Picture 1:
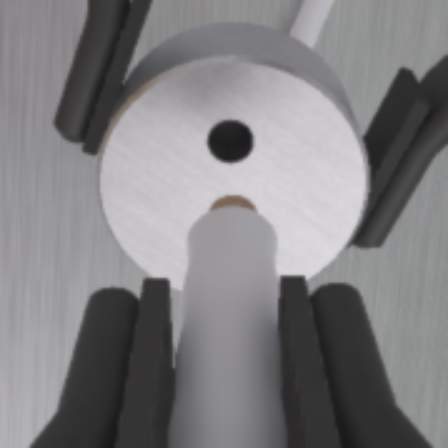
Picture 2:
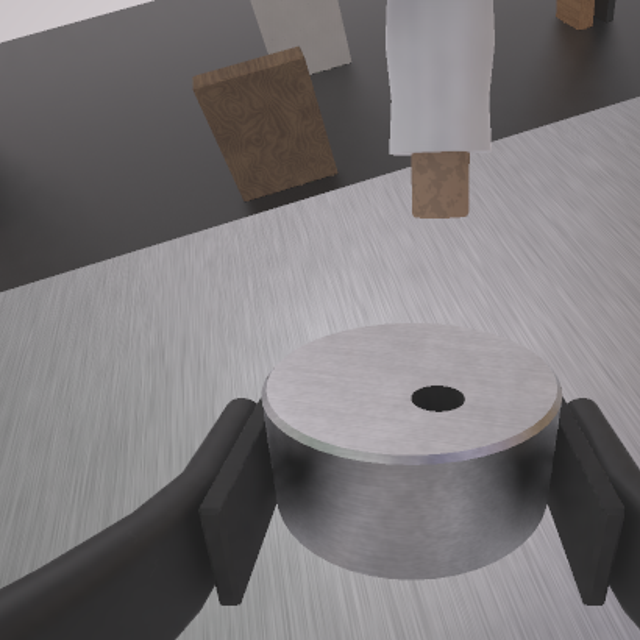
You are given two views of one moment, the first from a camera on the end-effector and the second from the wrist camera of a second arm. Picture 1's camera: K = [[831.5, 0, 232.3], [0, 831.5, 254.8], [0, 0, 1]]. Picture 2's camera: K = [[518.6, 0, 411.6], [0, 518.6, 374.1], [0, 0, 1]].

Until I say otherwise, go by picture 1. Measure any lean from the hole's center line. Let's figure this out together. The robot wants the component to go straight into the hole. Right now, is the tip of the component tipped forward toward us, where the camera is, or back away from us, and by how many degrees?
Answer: Forward toward us, 5 degrees.
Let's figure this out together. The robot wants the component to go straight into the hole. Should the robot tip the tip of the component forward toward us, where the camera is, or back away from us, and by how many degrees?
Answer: Back away from us, 5 degrees.
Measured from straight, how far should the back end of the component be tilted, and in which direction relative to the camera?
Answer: 5°, toward the camera
